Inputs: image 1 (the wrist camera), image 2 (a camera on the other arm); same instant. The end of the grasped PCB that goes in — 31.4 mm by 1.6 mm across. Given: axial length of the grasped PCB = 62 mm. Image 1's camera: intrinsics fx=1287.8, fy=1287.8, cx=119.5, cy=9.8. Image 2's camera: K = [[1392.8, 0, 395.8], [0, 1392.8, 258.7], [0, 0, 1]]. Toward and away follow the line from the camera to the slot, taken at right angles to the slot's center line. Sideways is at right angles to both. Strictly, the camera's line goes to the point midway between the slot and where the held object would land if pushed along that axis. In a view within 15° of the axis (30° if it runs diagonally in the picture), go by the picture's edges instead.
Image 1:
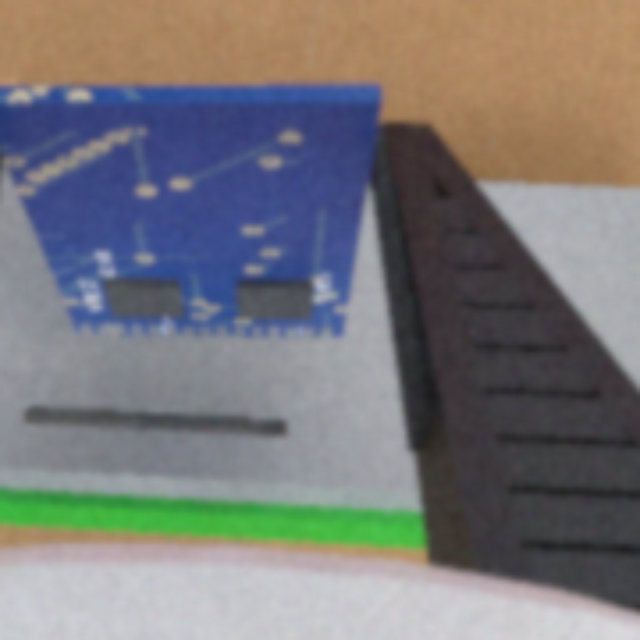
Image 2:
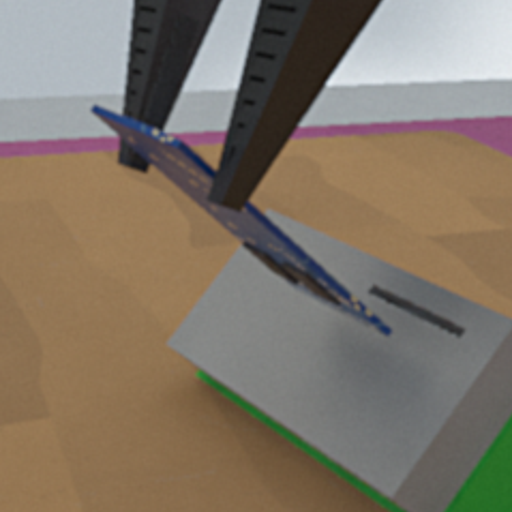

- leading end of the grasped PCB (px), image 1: [208, 330]
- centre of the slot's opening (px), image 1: [154, 420]
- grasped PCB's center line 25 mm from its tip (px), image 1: [199, 256]
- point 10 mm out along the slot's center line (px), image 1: [153, 399]
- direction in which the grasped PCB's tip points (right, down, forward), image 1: [0.10, 0.51, 0.85]
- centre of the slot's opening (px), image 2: [414, 309]
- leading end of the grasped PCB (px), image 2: [342, 309]
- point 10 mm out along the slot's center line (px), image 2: [384, 282]
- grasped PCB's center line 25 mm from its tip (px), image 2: [265, 241]
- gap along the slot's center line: 0.010 m
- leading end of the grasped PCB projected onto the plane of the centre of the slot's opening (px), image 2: [372, 335]
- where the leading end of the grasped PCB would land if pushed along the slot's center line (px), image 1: [207, 353]

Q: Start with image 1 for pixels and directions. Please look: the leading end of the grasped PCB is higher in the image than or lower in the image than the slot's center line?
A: higher

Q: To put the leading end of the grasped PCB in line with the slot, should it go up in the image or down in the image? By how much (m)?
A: 0.008 m down

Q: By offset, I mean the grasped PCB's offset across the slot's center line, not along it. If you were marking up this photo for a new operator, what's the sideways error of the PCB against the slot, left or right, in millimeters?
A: Right, 7 mm

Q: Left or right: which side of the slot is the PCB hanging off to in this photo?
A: right

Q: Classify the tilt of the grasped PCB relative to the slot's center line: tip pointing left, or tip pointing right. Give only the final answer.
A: right

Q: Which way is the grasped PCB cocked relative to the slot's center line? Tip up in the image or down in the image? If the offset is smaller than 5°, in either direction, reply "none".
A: none

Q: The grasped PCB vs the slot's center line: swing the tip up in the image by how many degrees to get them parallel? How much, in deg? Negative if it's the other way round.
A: 0
